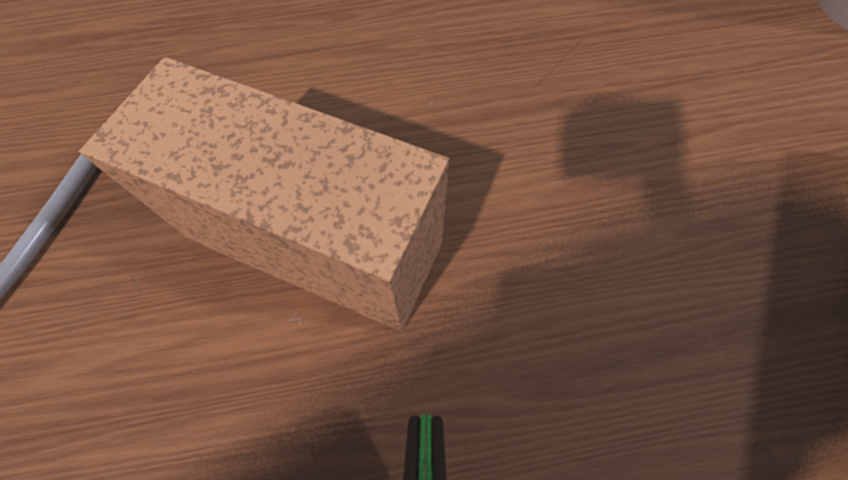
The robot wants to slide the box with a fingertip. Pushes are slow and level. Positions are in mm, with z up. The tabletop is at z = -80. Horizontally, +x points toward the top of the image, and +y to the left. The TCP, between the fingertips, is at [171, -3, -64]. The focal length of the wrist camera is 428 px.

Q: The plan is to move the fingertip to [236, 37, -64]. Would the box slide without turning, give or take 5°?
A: No

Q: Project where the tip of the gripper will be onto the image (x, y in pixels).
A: [294, 211]

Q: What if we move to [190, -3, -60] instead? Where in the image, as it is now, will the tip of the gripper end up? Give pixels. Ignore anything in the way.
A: [425, 367]
